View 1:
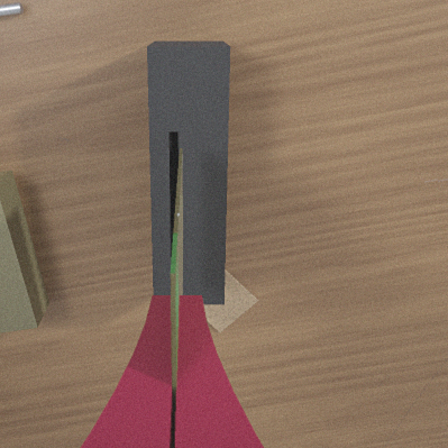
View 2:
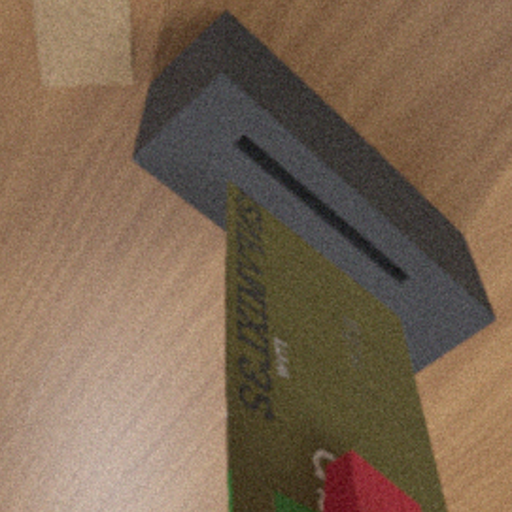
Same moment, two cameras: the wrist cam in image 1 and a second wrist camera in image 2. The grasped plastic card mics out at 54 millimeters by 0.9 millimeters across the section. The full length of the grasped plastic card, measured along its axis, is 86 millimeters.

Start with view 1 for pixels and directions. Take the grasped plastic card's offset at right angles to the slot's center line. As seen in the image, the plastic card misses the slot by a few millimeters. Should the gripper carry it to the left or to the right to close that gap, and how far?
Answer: To the left, 3.0 mm
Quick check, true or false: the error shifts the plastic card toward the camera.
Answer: False
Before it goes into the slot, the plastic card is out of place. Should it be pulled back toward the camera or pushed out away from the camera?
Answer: Pulled back
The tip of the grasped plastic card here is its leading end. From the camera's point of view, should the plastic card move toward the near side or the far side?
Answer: Toward the near side.
